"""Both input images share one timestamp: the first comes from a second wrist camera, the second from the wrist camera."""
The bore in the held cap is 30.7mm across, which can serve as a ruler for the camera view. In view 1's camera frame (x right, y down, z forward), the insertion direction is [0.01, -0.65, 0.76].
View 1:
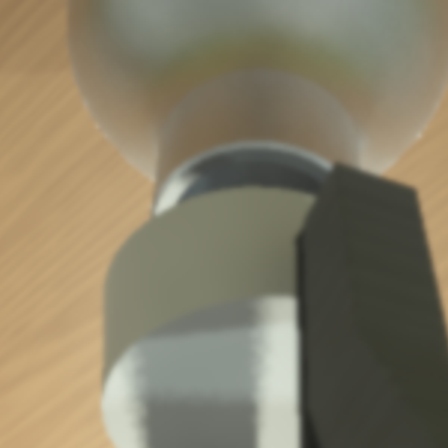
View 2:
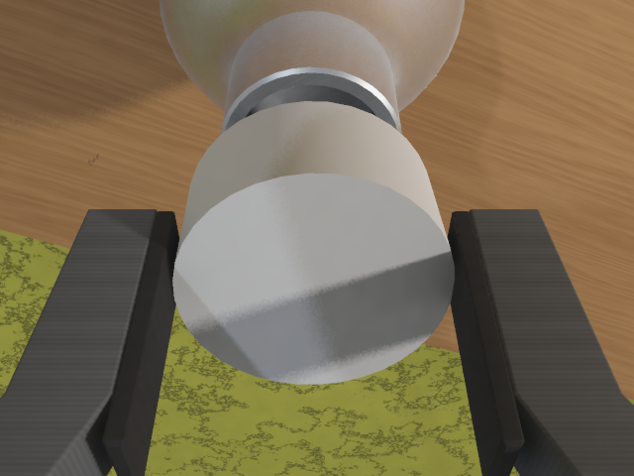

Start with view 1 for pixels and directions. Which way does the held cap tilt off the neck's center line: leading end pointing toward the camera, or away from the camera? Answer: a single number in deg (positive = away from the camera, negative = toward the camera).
-4.1
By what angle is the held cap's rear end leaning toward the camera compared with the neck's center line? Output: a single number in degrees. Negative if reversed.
-4.1
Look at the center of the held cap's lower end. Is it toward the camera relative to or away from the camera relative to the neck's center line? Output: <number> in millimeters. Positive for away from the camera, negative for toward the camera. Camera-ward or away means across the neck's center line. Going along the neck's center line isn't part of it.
-0.6
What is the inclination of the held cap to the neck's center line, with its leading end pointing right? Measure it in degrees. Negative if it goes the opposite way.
-5.8
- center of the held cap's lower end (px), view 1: (246, 293)
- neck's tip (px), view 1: (257, 233)
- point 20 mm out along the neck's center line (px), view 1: (255, 338)
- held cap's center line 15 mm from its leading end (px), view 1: (256, 386)
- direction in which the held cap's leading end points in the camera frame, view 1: [-0.09, -0.70, 0.71]
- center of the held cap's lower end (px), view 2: (310, 210)
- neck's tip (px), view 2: (311, 149)
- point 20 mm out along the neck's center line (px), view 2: (311, 239)
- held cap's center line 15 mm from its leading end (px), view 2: (313, 278)
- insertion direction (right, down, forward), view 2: [0.00, -0.71, 0.71]
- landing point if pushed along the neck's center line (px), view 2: (310, 156)
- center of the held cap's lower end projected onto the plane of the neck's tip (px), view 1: (248, 230)
